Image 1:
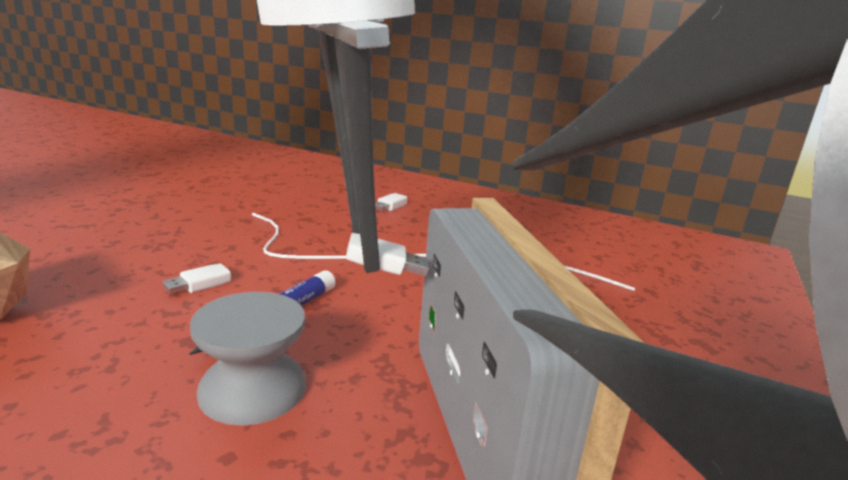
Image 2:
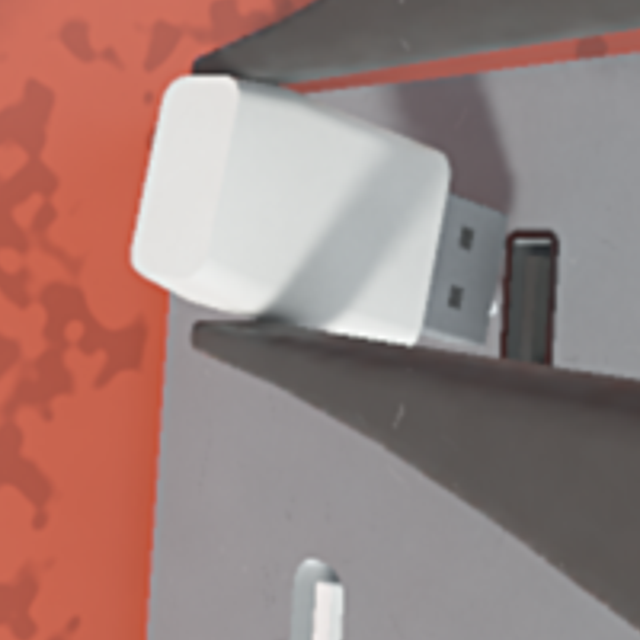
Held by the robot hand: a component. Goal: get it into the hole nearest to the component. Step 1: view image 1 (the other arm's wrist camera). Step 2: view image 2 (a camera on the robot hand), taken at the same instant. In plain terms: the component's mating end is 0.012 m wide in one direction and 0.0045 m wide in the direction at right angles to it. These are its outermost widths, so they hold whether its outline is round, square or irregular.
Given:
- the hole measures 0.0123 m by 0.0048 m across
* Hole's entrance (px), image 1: (436, 265)
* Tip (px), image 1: (426, 267)
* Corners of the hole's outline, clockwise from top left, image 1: (434, 255), (440, 266), (439, 275), (433, 264)
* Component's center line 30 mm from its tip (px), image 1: (366, 250)
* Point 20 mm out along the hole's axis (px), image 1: (395, 266)
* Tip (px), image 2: (477, 279)
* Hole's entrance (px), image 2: (528, 308)
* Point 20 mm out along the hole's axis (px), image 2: (344, 293)
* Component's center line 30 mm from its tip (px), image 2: (256, 201)
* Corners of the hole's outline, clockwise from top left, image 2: (513, 240), (551, 240), (543, 379), (505, 375)
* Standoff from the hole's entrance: 0.0042 m
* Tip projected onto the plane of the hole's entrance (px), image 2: (514, 282)
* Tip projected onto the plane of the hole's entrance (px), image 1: (435, 266)
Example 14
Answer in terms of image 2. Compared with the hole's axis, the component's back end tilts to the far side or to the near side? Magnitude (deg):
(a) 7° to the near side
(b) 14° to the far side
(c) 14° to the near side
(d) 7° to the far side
c
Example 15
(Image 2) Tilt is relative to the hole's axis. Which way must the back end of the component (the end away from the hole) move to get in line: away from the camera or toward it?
Away from the camera
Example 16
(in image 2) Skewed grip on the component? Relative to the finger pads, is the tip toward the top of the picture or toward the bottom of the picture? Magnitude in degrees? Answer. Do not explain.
Down, 13°
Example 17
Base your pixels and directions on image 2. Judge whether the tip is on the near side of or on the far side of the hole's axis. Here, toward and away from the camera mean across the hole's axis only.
Far side
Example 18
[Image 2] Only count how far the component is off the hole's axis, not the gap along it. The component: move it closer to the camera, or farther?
Closer
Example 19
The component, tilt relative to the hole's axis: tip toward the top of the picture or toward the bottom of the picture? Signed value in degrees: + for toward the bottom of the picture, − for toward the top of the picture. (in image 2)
9
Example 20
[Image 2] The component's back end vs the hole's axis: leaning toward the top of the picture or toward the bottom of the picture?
Up
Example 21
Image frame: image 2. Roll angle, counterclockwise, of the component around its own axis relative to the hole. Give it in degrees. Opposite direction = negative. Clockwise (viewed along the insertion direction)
-1
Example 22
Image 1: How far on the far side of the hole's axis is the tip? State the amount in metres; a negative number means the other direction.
0.0029
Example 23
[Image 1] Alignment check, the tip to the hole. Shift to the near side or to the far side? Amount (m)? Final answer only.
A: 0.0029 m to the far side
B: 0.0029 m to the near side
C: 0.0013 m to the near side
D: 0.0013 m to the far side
B
